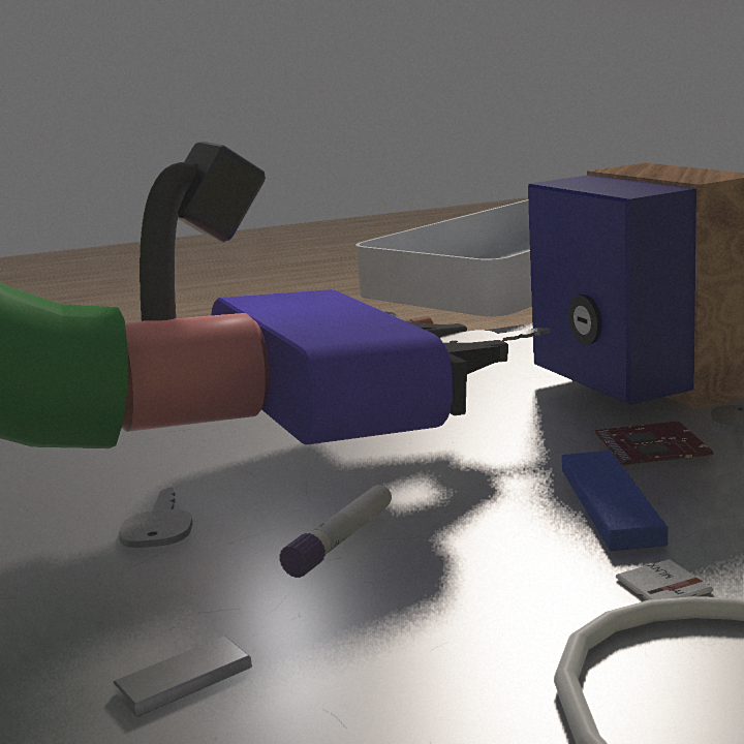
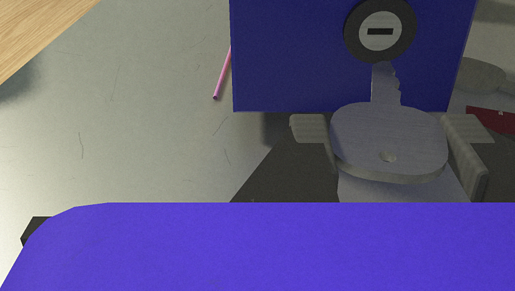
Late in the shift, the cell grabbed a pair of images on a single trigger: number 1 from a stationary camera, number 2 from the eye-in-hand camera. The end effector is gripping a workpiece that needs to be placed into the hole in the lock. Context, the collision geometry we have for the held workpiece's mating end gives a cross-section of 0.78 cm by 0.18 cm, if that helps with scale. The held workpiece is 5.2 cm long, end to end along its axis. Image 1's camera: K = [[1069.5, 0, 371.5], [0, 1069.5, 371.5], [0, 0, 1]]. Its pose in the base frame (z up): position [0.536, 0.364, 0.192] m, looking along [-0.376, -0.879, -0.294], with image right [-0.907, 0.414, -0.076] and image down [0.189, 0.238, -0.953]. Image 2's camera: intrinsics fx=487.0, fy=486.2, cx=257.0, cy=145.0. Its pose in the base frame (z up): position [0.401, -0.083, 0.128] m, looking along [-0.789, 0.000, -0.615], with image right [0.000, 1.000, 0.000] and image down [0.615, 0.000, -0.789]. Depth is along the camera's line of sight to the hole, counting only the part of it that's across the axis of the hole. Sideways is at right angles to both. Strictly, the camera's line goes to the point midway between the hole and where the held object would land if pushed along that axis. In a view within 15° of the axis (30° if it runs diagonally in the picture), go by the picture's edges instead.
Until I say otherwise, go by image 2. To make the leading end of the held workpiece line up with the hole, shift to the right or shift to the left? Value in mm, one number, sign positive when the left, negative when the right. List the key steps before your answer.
Tip at (385, 63), hole at (380, 31)
Gap along the axis ≈ 17.8 mm
Pushed straight in, it lands at (374, 37)
Its miss has a component of 7.6 px to the left
Scale that way ≈ 3.21 px/mm
Offset = 7.6 / 3.21 = 2.4 mm
Final answer: -2.4
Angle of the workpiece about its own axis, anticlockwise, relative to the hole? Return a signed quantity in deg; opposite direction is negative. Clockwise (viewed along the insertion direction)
0
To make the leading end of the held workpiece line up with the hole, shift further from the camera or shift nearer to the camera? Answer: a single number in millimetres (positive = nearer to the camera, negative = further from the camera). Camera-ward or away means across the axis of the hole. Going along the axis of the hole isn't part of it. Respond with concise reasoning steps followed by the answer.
Image 2: tip at (385, 63), hole at (380, 31)
Image 1: tip at (548, 330), hole at (582, 320)
Let g be the gap along the axis, d the offset away from image 2's camera, and s the offset to the right in image 2
s ≈ -2.4 mm
In image 2 it looks 9.4 mm out along the axis: 0.47 g + 0.88 d + 0.01 s = 9.4
In image 1 it looks 16.0 mm out along the axis: 0.83 g - 0.11 d - 0.54 s = 16.0
Solving: g = 17.9 mm, d = 1.2 mm
Final answer: 1.2
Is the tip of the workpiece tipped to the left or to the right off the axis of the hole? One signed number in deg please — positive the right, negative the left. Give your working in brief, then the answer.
Tip at (385, 63)
50 mm back along its center line: (386, 172)
If it were straight, that would be at (433, 173)
The difference has a component of 42.1 px to the left
At about 4.71 px/mm, that's 42.1 / 4.71 = 8.9 mm
Its back end leans asin(8.9 / 50) = 10° that way, so its tip points to the right
Final answer: 10
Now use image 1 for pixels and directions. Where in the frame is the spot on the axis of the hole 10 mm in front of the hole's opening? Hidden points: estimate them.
(564, 323)
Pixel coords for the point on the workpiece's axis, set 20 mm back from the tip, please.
(508, 336)
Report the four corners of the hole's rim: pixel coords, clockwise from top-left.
(577, 316), (587, 319), (587, 324), (577, 320)
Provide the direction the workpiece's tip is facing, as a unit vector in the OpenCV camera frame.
[0.97, -0.15, 0.19]
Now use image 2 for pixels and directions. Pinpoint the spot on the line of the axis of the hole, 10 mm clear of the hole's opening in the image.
(386, 45)
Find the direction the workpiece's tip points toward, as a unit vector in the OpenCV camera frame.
[0.20, -0.61, 0.77]
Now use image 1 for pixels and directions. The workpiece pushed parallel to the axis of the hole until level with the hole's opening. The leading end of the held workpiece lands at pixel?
(580, 324)
